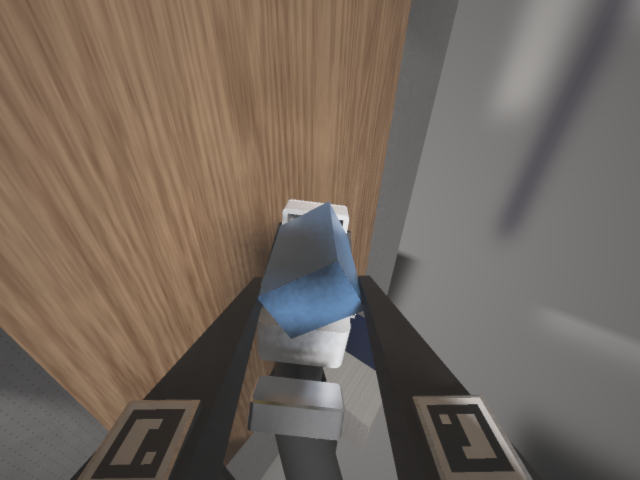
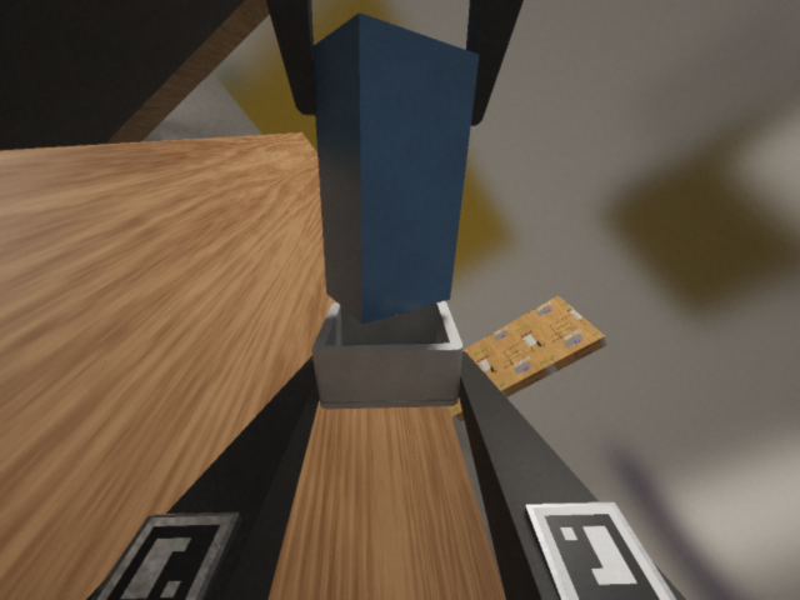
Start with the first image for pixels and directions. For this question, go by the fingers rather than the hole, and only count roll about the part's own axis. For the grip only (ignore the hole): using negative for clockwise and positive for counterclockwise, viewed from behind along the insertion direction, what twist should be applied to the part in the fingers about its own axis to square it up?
-27°

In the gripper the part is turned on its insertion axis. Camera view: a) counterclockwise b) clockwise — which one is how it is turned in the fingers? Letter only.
a

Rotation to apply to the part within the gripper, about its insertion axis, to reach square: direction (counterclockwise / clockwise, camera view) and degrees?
clockwise, 27°

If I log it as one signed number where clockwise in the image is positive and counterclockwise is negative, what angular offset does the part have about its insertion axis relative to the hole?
-34°

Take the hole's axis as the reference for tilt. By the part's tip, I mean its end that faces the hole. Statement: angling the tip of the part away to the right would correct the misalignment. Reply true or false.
true

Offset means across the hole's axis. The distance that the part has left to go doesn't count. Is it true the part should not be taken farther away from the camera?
No
